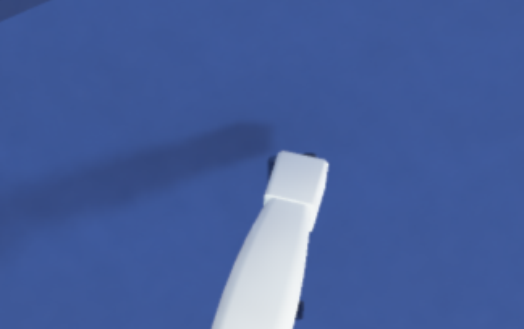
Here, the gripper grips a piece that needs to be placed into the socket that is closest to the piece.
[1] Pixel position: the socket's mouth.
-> (291, 169)

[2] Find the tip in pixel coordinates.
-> (302, 169)

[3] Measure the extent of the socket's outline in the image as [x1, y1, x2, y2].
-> [267, 152, 316, 184]

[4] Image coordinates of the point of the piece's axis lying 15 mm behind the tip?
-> (276, 252)

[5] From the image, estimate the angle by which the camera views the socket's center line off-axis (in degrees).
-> 53

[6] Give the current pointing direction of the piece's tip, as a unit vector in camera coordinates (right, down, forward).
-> [0.34, -0.84, 0.42]

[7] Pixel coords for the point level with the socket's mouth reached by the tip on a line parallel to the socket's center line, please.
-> (296, 121)

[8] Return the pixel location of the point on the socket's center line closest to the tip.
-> (297, 215)

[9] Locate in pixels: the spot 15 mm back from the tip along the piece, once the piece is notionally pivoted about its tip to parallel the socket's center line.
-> (312, 253)

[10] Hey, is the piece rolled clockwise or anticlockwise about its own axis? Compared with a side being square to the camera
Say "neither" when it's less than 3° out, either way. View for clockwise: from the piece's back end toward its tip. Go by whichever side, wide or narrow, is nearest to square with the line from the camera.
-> anticlockwise

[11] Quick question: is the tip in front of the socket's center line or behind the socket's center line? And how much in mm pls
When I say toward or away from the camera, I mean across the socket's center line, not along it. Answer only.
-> 12 mm in front

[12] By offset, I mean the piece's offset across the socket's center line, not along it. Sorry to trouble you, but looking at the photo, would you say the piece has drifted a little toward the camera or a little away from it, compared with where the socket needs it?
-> toward

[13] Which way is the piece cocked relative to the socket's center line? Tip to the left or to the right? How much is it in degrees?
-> 20° right

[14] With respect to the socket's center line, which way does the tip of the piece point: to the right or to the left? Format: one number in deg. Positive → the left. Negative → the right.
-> -20

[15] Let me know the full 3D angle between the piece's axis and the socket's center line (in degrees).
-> 20
